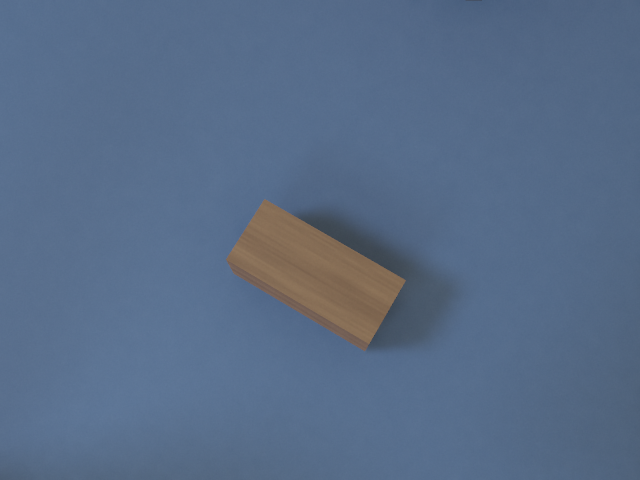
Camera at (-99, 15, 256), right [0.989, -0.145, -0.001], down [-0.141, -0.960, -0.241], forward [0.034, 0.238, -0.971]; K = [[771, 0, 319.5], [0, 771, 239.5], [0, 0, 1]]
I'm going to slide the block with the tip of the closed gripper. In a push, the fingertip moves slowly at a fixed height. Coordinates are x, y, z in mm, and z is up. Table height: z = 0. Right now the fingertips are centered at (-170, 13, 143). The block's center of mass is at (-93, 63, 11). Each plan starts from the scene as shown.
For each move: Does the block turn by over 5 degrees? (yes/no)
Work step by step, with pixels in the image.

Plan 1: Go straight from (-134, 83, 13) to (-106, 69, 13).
Center of mass: (315, 276)
Path: (184, 234) to (275, 263)
The line of the push goes through the center of mass.
That leaves almost no lever to turn it.
Answer: no

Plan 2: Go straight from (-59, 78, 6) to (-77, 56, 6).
Center of mass: (315, 276)
Path: (411, 221) to (369, 293)
Looking along the push, its line passes 17 mm left of the center of mass.
Pushing on the left turns it clockwise.
Answer: yes

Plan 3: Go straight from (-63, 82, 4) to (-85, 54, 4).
Center of mass: (315, 276)
Path: (397, 213) to (343, 303)
Looking along the push, its line passes 12 mm left of the center of mass.
Pushing on the left turns it clockwise.
Answer: yes

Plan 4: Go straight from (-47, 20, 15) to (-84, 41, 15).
Center of mass: (315, 276)
Path: (485, 388) to (354, 336)
Looking along the push, its line passes 14 mm left of the center of mass.
Pushing on the left turns it clockwise.
Answer: yes
